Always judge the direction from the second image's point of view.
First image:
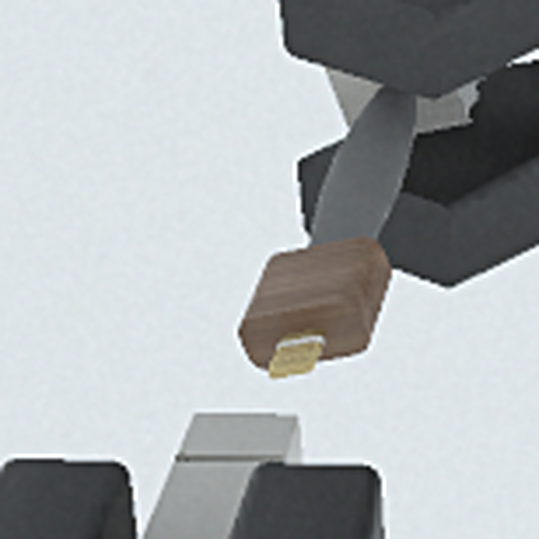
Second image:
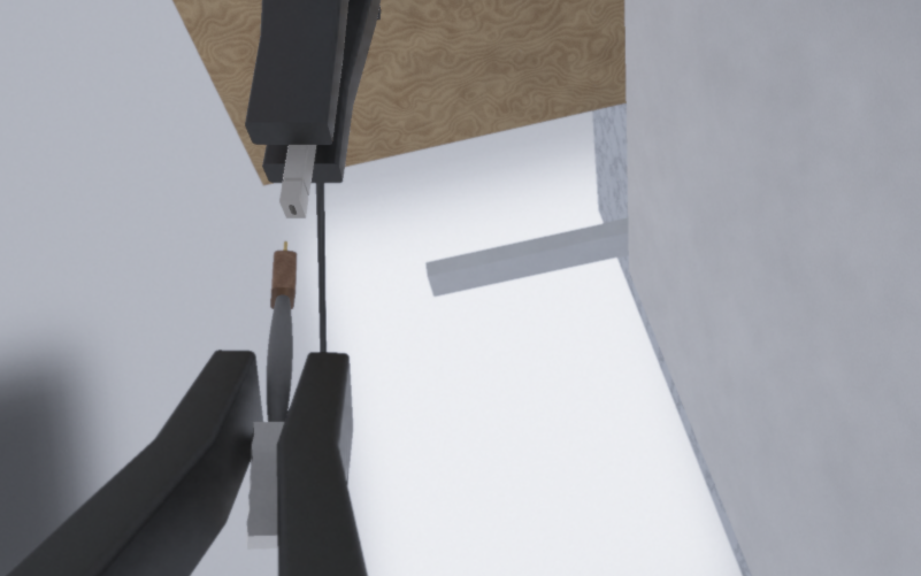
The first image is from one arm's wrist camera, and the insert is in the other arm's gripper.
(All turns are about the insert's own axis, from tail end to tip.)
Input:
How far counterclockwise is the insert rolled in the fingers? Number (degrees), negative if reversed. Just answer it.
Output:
-14
